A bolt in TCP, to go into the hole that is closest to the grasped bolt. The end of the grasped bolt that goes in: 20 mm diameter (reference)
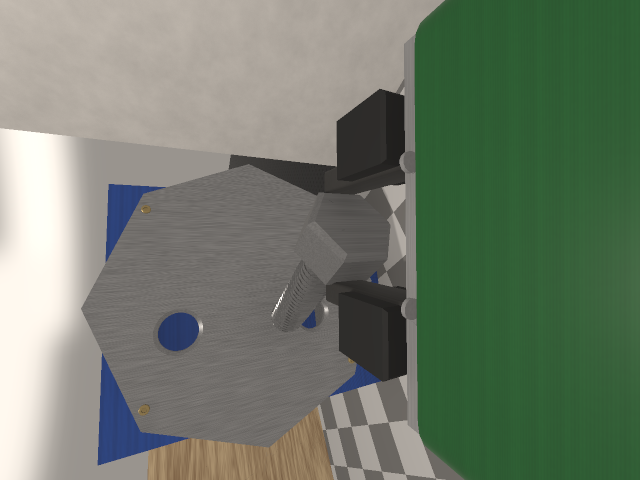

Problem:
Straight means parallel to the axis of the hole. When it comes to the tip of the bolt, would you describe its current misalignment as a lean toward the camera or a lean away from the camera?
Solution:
Away
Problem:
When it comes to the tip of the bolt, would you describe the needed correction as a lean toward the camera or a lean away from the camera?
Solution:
Toward
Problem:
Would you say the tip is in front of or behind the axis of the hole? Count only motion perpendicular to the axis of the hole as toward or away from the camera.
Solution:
in front
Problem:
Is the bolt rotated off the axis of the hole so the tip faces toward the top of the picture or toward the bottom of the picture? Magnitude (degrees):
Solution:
down, 20.9°
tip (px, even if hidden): (286, 317)
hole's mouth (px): (312, 312)
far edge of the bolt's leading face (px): (300, 316)
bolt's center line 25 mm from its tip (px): (298, 300)
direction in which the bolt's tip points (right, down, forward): [-0.35, 0.57, 0.75]
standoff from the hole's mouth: 10 mm
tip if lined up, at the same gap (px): (318, 312)
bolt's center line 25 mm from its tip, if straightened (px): (301, 317)
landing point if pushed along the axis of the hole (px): (281, 317)
